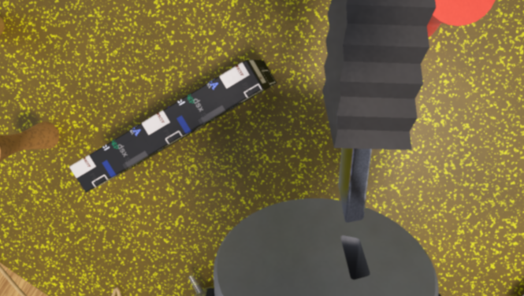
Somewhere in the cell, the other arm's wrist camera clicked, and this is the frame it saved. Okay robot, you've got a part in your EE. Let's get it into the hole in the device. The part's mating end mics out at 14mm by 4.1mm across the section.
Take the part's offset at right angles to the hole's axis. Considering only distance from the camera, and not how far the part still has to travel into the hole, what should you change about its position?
Move it farther from the camera
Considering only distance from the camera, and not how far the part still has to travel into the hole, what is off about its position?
It is too close to the camera
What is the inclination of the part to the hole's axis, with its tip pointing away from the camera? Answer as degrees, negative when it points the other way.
0
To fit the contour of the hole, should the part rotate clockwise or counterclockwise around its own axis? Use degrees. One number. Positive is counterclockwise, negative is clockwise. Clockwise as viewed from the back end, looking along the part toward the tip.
3
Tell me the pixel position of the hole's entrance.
(354, 255)
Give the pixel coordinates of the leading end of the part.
(350, 203)
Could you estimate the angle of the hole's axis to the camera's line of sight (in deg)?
49°
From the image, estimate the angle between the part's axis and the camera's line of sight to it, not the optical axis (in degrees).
56°
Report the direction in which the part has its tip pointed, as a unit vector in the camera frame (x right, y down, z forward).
[-0.04, 0.91, 0.40]
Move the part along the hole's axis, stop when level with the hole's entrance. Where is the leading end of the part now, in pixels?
(344, 257)
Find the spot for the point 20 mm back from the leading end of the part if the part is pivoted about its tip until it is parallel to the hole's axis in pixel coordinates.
(359, 119)
